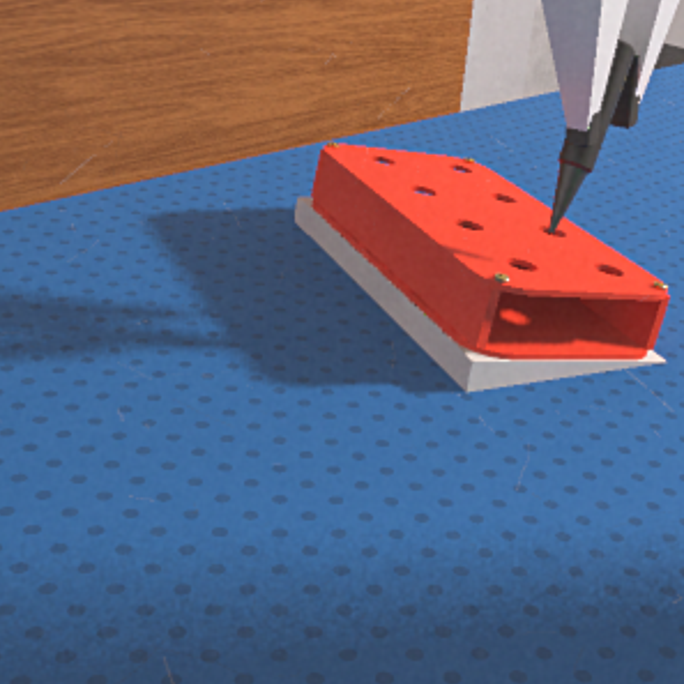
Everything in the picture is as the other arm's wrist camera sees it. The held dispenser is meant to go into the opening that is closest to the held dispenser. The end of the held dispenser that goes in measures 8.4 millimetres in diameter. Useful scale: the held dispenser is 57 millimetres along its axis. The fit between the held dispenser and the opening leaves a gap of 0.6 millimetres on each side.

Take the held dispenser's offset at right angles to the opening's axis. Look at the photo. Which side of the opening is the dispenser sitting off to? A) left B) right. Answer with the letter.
B
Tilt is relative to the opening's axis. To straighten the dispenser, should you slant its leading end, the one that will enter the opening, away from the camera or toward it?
away
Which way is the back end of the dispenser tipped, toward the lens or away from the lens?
Away from the lens
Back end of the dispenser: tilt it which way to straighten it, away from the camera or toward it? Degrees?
Toward the camera, 20.3°
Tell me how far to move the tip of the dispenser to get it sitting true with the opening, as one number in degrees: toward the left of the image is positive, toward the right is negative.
-4.1°
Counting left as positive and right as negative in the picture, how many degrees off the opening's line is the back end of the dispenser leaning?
-4.1°
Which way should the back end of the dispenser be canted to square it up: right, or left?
It should be canted left.
